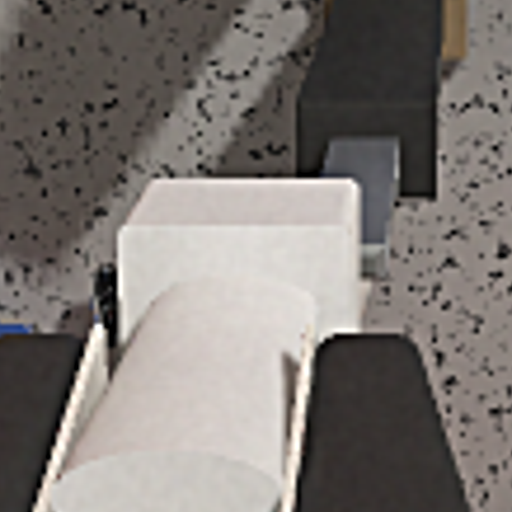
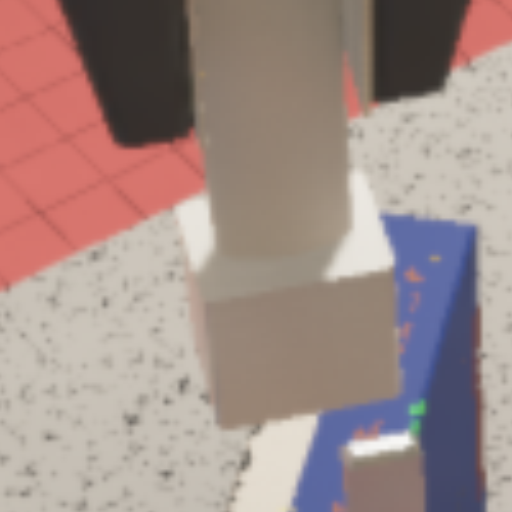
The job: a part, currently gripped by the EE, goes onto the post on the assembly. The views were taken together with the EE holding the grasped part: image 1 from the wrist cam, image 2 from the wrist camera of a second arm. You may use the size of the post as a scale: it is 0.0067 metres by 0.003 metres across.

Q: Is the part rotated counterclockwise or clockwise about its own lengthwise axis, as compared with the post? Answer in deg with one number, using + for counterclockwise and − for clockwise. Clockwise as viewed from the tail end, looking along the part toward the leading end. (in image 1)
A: 0
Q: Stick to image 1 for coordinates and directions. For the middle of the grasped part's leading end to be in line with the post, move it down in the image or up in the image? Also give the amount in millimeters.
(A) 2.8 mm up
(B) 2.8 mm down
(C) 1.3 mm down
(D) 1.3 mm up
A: B
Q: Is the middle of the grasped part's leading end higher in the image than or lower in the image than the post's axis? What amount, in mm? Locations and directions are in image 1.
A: Higher, 2.8 mm
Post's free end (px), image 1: (343, 264)
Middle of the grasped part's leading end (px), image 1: (253, 256)
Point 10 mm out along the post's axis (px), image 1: (336, 298)
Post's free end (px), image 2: (381, 444)
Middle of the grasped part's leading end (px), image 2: (296, 367)
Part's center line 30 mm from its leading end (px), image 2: (270, 88)
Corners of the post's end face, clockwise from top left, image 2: (350, 444), (408, 433), (411, 444), (353, 456)
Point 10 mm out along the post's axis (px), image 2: (375, 361)
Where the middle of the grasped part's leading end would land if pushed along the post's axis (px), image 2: (303, 436)
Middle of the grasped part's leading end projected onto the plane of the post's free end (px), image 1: (263, 229)
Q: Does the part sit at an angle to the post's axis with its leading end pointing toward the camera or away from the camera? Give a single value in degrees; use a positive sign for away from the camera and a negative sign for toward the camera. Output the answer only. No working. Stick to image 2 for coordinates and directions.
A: 0
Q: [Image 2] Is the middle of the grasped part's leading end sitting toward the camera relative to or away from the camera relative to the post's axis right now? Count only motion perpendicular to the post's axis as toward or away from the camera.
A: Away
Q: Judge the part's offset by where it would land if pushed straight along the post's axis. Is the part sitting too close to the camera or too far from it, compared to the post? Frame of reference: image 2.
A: Too far
